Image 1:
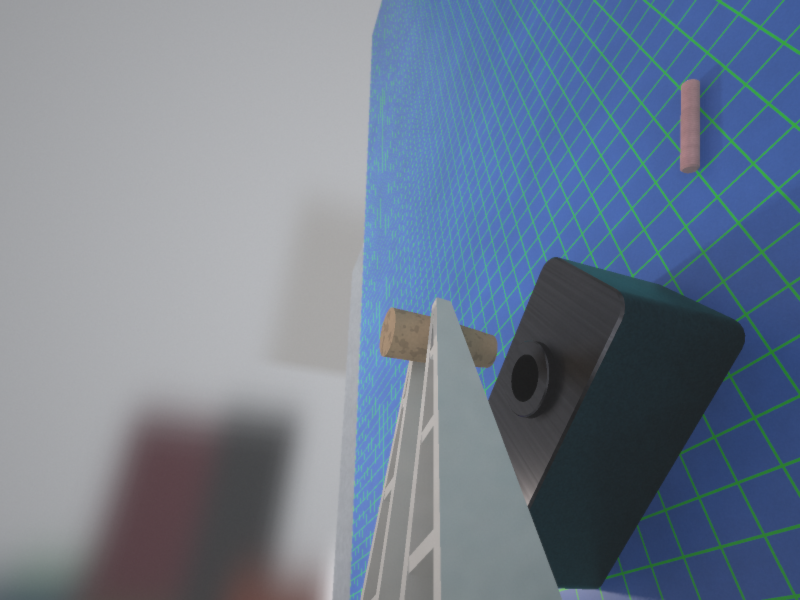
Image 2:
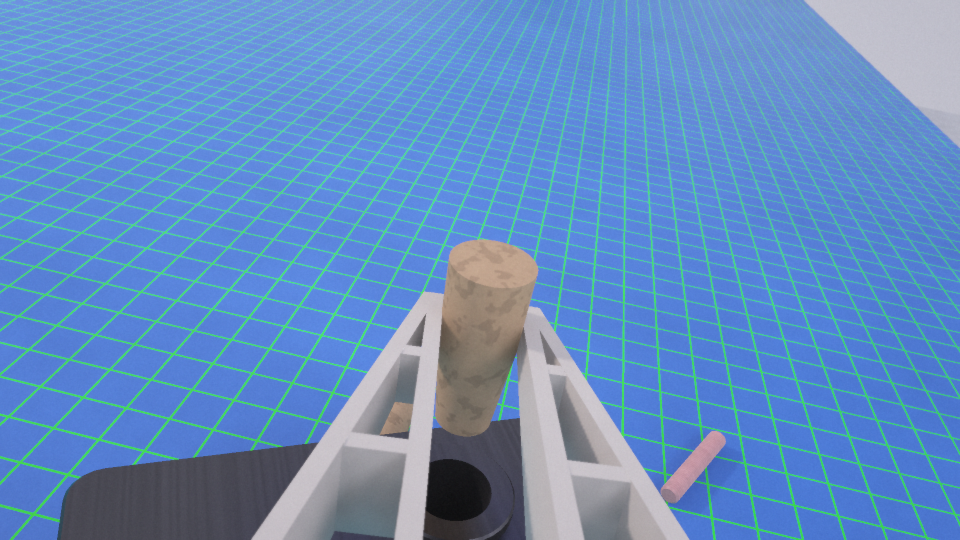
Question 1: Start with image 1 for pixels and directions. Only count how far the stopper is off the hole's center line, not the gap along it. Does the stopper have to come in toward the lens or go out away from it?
in
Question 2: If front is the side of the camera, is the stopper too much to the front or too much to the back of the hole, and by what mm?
Too much to the back, 5.9 mm.
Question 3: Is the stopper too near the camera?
No
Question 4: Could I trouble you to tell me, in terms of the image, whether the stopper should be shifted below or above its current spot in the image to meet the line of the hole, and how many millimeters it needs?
Below, 6.0 mm
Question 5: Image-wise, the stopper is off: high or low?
High
